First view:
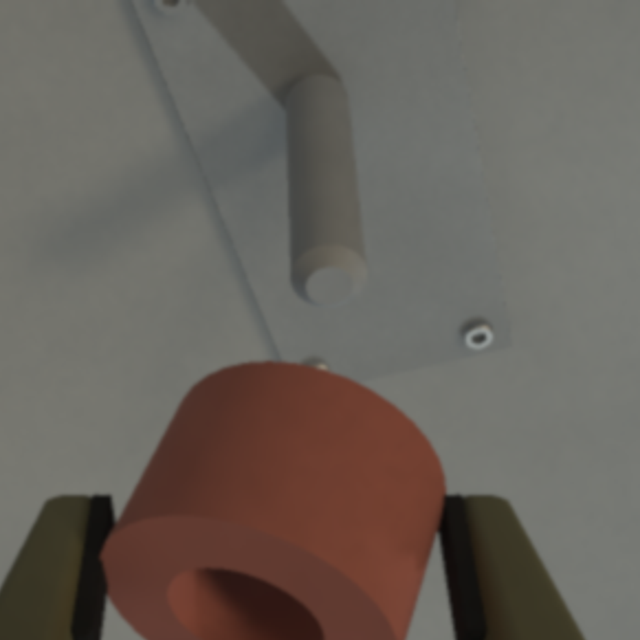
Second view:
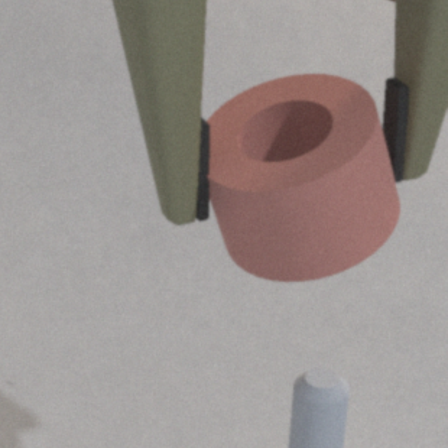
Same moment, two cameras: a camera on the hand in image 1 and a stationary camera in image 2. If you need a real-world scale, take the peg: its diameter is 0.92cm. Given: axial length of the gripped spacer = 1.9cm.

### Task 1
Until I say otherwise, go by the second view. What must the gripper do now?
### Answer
Swing the gripped spacer's rear end 15.9° to the right and 10.2° away from the viewer, pivoting on its leading end. Shift the gripped spacer 4.0 mm to the right. Then guide it straight on.
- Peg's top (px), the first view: (329, 286)
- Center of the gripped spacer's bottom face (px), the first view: (307, 467)
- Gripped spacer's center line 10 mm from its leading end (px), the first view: (275, 545)
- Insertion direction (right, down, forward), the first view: [0.00, -0.79, 0.61]
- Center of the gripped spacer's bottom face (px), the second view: (311, 222)
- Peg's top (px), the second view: (322, 378)
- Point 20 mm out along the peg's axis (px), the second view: (332, 276)
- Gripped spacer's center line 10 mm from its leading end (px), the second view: (297, 173)
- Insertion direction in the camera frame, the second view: [0.03, 0.83, 0.56]
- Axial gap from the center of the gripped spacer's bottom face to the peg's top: 29.8 mm
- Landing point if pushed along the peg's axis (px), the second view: (298, 376)
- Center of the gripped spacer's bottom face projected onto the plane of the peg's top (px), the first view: (299, 274)
